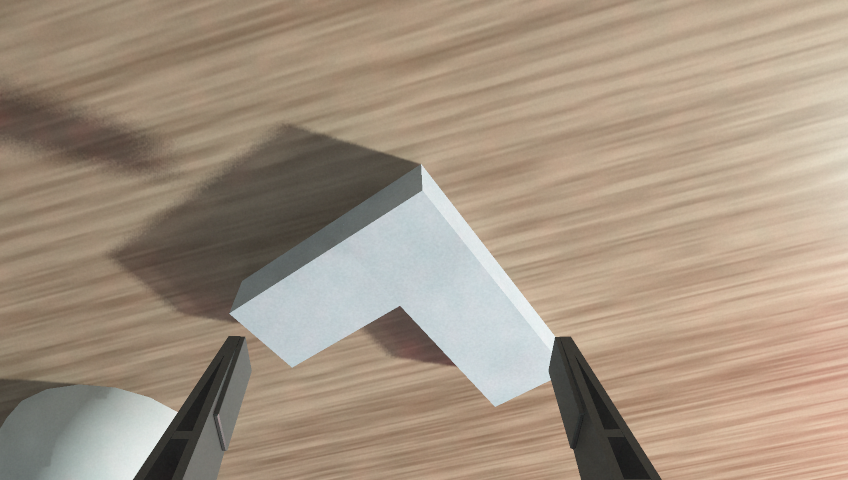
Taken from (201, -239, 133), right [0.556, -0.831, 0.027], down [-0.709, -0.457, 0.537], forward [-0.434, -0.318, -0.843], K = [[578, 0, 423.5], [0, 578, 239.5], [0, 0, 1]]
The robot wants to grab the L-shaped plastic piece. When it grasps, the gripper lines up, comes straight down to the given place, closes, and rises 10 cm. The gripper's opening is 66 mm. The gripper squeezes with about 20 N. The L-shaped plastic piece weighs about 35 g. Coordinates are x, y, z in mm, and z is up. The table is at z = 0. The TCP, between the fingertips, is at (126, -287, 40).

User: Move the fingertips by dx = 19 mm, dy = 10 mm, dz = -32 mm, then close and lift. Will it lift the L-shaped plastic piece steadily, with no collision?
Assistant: No
